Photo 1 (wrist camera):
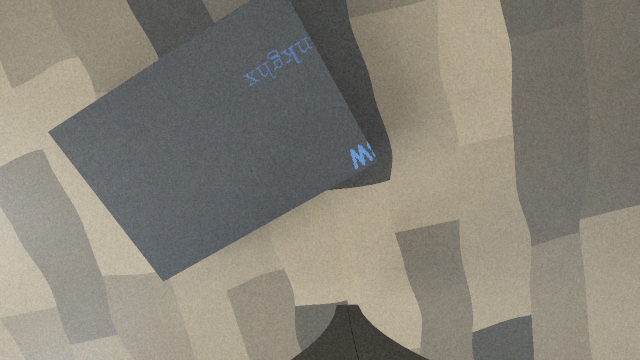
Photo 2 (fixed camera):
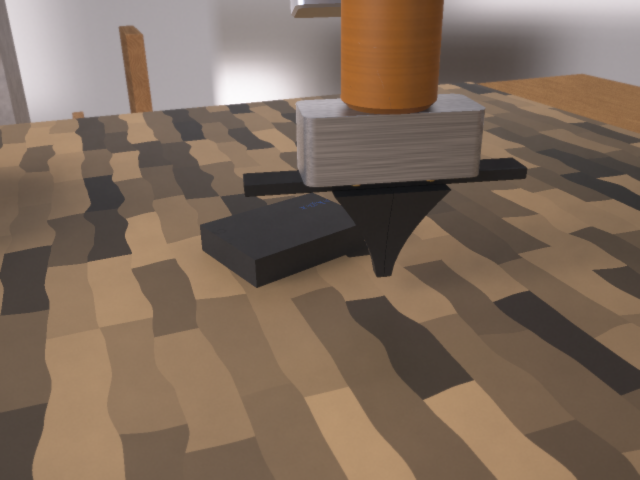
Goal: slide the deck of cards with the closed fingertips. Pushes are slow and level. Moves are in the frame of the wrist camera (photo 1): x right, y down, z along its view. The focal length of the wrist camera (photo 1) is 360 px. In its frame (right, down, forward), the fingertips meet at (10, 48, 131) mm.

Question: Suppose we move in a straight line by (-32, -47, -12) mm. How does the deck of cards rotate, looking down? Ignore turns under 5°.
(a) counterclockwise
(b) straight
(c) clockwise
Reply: b
